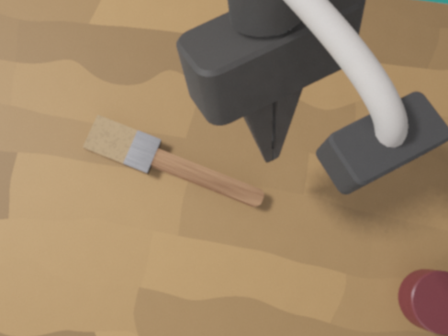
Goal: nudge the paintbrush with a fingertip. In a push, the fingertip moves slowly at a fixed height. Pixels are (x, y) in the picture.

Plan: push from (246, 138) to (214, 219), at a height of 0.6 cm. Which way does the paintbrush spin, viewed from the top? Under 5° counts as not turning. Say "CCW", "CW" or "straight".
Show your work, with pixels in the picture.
In the picture, it goes mostly down.
The center of mass is at (161, 160).
The push's line passes right of the center of mass.
Pushing down, right of the center of mass, turns it clockwise.
Answer: CW
